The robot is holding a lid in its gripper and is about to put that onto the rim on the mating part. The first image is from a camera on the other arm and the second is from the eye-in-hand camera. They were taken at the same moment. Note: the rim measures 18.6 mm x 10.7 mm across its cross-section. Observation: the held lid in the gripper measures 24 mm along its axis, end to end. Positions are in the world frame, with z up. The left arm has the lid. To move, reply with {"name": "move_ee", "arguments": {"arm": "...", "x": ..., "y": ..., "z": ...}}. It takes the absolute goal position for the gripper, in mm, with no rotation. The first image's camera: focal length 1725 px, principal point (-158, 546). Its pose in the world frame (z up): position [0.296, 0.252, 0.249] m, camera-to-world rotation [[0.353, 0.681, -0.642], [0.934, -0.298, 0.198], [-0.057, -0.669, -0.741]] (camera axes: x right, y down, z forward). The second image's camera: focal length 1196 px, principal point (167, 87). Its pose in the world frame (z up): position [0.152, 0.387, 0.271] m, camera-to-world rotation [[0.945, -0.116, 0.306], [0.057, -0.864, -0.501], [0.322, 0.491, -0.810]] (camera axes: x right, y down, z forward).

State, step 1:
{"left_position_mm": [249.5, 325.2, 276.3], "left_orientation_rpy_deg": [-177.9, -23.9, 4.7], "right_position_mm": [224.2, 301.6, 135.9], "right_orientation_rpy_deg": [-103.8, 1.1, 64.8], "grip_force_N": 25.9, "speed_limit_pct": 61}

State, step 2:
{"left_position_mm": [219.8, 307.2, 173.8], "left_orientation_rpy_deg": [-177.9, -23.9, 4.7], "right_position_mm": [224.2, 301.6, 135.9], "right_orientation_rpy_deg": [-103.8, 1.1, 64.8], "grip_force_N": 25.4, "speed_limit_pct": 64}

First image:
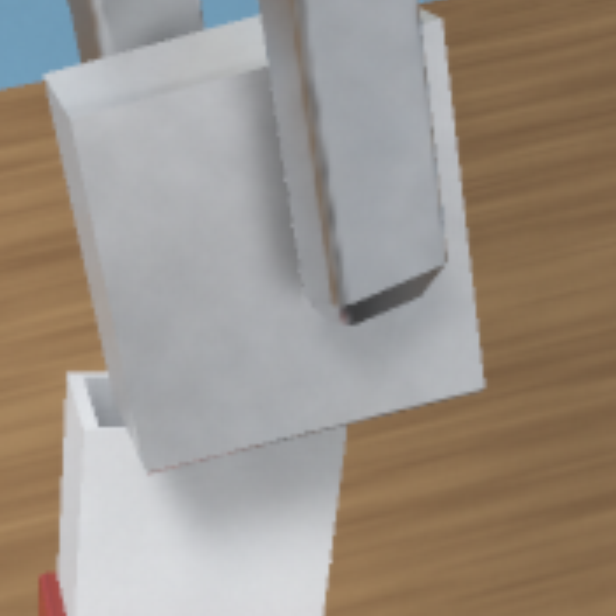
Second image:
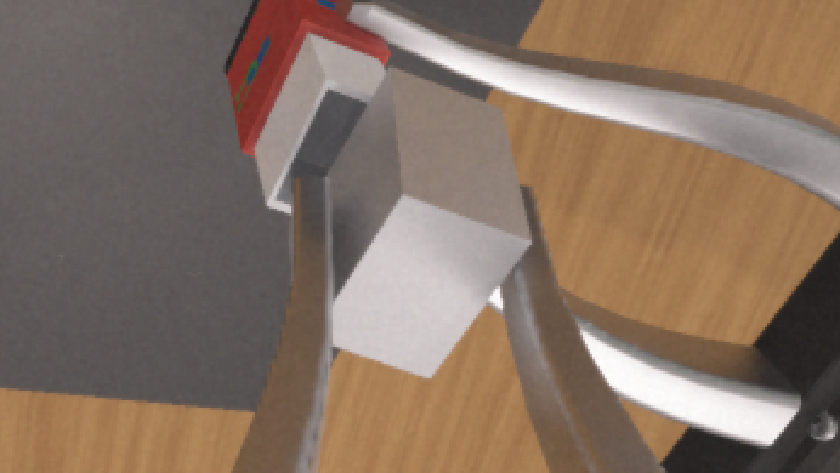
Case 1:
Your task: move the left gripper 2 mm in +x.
{"name": "move_ee", "arguments": {"arm": "left", "x": 221.8, "y": 307.2, "z": 173.8}}

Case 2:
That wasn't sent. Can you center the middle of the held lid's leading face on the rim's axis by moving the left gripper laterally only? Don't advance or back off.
{"name": "move_ee", "arguments": {"arm": "left", "x": 212.3, "y": 305.2, "z": 171.7}}

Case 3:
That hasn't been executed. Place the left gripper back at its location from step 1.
{"name": "move_ee", "arguments": {"arm": "left", "x": 249.5, "y": 325.2, "z": 276.3}}
